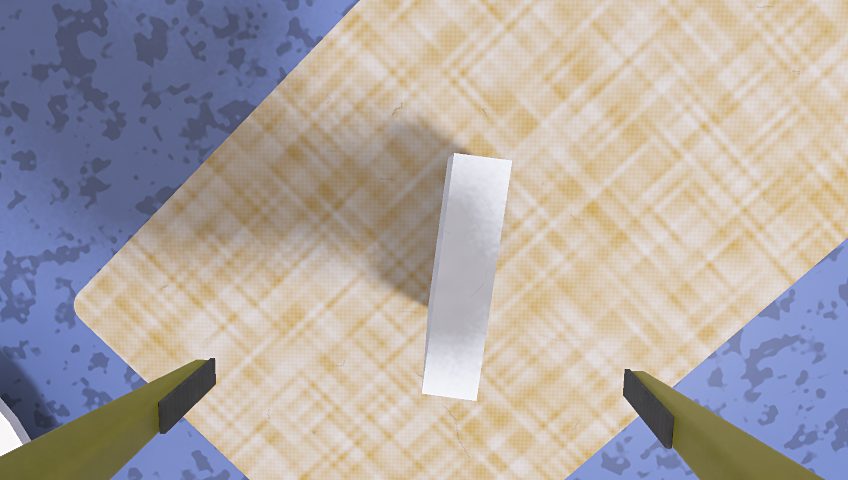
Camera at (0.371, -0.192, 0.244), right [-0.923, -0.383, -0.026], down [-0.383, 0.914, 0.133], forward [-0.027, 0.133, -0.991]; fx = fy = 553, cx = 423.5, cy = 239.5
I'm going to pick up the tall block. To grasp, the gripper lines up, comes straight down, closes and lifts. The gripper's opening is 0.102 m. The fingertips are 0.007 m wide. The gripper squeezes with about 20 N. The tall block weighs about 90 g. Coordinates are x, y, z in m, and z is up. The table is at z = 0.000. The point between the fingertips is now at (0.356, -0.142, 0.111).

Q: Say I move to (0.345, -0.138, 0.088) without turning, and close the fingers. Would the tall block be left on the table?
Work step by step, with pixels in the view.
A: Open fingertips: (277, 367) and (625, 377)
Their height above the table: 0.088 m
Way in: clear.
The fingers overlap it by 0.006 m from their tips.
Width at the pads: 0.015 m
Once gripped, the pads press on it about 5° from head-on.
Weight: about 90 g
Center of mass: (459, 253), 0.029 m horizontally from the middle of where it's gripped
The pads can hold that.
Answer: No.

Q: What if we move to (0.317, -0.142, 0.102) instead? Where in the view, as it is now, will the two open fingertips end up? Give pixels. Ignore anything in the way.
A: (362, 411) and (743, 422)

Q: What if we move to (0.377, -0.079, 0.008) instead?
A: (217, 393) and (443, 399)
